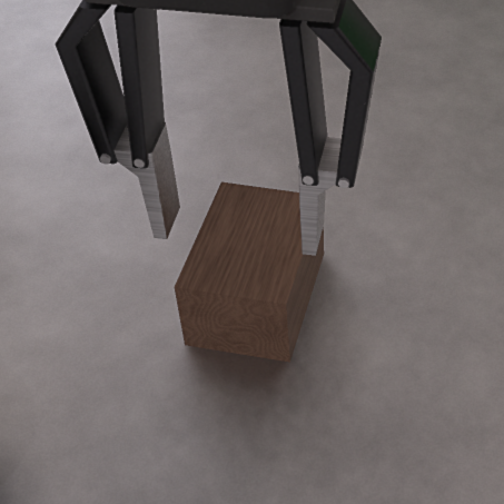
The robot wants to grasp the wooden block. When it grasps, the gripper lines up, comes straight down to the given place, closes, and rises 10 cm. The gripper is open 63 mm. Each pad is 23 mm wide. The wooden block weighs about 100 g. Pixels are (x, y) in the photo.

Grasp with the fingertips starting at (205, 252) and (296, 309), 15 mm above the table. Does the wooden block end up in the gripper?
No
